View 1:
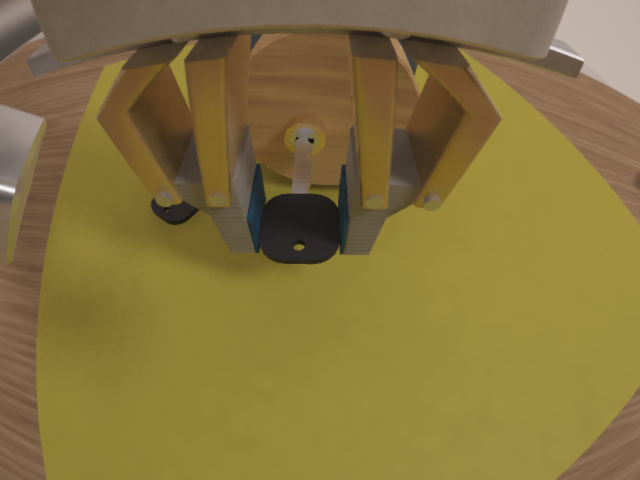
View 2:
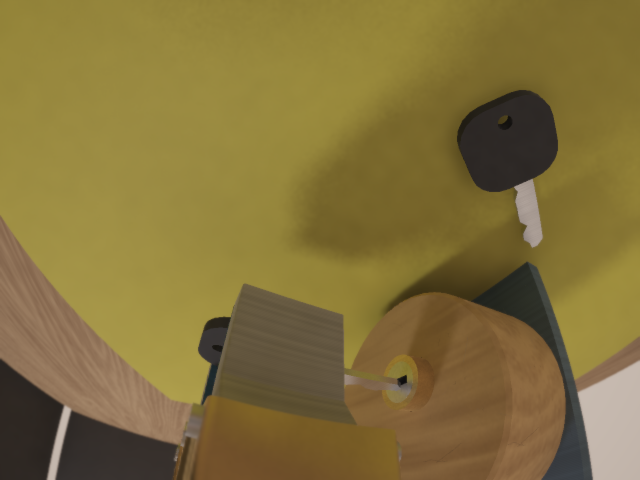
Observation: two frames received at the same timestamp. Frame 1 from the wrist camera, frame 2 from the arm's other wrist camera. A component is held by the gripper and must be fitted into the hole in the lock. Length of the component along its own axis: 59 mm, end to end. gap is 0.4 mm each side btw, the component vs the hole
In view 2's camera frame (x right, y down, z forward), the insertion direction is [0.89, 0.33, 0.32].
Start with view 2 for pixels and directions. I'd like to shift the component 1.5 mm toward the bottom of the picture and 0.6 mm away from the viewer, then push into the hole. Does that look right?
Not yet. That move goes the wrong way. Swing the component's back end 4° toward the viewer, pivoting on its leading end. Twist it 3° clockwise, as seen from its back end. Shift the component 1.5 mm toward the top of the picture and 0.6 mm away from the viewer. Then guide it straight in.
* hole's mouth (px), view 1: (304, 140)
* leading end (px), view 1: (304, 137)
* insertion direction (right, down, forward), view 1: [0.06, -0.81, 0.58]
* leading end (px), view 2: (398, 386)
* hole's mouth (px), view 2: (398, 382)
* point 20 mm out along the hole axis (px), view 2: (342, 372)
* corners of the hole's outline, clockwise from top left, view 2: (390, 381), (406, 374), (407, 382), (391, 389)
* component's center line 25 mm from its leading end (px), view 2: (323, 371)
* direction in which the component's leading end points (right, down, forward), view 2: [0.91, 0.34, 0.24]
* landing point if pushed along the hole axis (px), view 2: (399, 387)
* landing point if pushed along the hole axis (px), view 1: (304, 137)
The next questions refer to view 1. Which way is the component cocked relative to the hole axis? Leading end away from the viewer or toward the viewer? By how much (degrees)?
3° toward
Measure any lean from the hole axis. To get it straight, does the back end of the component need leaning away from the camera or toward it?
Toward the camera
